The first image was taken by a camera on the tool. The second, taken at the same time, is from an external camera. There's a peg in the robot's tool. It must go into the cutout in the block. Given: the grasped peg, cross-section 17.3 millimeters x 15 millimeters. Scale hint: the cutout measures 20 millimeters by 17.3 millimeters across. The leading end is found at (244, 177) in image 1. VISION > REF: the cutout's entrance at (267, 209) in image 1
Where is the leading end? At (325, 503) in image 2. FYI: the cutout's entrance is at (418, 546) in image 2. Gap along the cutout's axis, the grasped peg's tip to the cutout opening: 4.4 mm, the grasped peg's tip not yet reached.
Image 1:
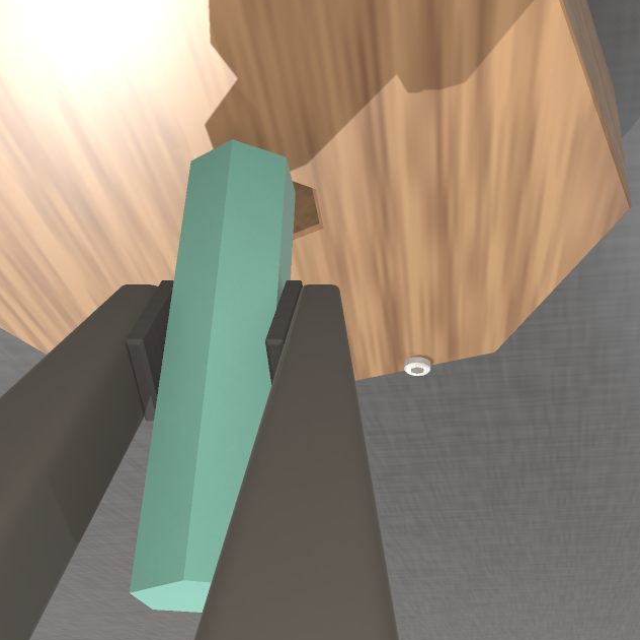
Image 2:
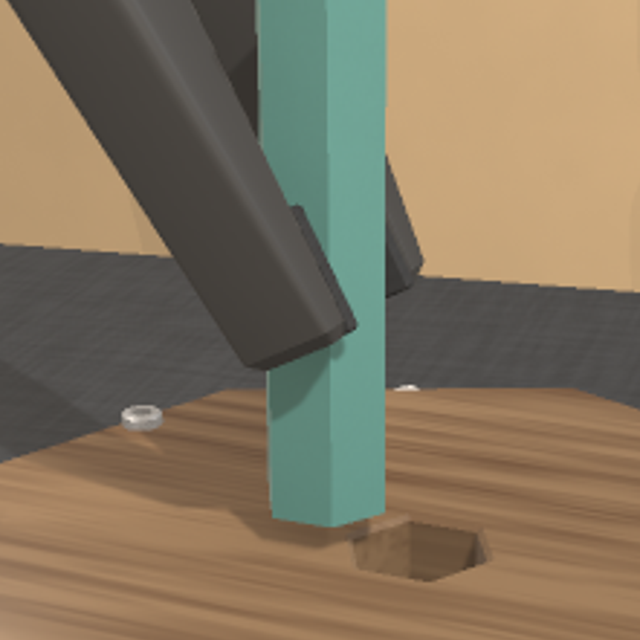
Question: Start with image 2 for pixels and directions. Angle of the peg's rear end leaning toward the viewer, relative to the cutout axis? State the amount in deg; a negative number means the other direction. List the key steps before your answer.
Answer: If it were straight, the peg would be seen about 66° from end-on
It's seen about 68° from end-on
Its rear end leans 68 - 66 = 2° away from the viewer, so its leading end points toward the viewer
=> -2
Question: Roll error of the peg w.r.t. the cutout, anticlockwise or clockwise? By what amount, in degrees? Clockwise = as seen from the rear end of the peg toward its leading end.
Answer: 0°
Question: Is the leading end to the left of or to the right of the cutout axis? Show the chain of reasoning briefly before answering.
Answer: Leading end at (325, 503), cutout at (418, 546)
Gap along the axis ≈ 4.4 mm
Pushed straight in, it lands at (326, 532)
Its miss has a component of 91.6 px to the left
Scale that way ≈ 7.37 px/mm
Offset = 91.6 / 7.37 = 12.4 mm
=> Left
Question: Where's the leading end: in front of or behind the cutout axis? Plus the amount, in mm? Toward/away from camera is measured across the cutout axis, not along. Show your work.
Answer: Image 2: leading end at (325, 503), cutout at (418, 546)
Image 1: leading end at (244, 177), cutout at (267, 209)
Let g be the gap along the axis, d the offset away from image 2's camera, and s the offset to the right in image 2
s ≈ -12.4 mm
In image 2 it looks 5.9 mm out along the axis: 0.9 g + 0.43 d + 0.01 s = 5.9
In image 1 it looks -4.4 mm out along the axis: 0.79 g - 0.4 d + 0.48 s = -4.4
Solving: g = 4.4 mm, d = 4.8 mm
=> Behind, 4.8 mm
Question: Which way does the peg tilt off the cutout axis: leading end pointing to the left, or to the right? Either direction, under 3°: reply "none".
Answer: none
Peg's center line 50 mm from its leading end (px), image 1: (216, 467)
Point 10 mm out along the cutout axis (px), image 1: (261, 254)
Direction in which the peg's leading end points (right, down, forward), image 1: [-0.05, -0.86, 0.50]
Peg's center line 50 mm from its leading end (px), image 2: (321, 128)
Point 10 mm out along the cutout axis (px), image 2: (418, 478)
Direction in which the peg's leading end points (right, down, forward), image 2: [0.00, 0.90, 0.43]
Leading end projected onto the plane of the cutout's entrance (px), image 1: (247, 157)
